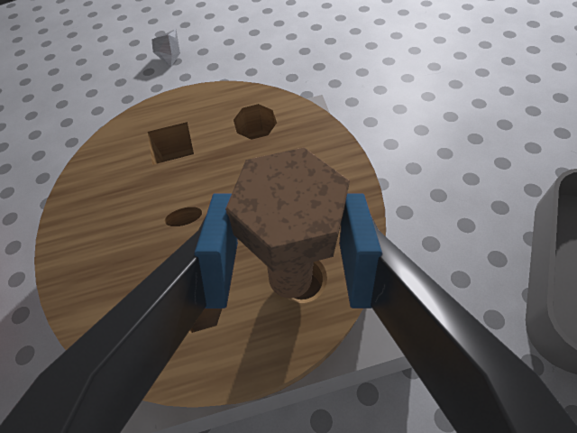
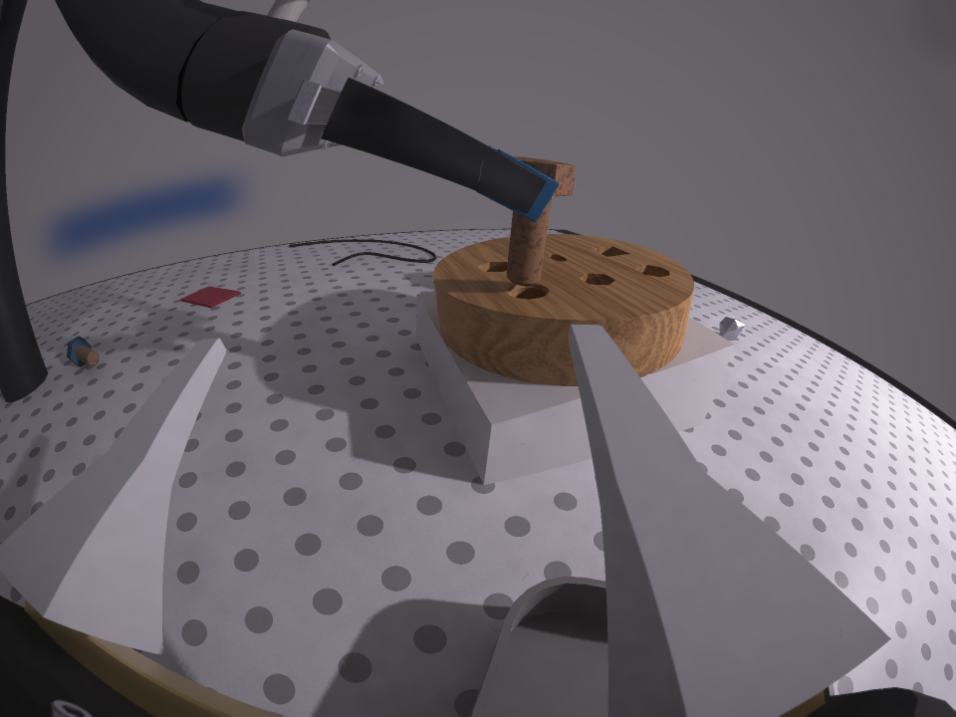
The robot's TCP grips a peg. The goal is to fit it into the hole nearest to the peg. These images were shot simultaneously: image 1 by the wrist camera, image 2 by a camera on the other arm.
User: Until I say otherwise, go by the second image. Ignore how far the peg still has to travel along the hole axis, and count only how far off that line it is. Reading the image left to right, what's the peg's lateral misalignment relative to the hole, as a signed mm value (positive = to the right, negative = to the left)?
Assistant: -2.5 mm

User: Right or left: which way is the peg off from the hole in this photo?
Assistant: It's off to the left.

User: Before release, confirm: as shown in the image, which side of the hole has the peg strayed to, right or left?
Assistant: Left

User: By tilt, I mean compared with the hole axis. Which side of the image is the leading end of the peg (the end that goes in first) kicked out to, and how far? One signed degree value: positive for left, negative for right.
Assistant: 7.5°

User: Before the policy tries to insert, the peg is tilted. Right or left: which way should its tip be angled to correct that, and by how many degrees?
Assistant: Right, 7.5 degrees

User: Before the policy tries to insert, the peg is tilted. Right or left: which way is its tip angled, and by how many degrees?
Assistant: Left, 7.5 degrees

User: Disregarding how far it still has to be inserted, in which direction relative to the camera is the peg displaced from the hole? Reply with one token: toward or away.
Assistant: away

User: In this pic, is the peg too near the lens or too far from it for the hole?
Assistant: Too far
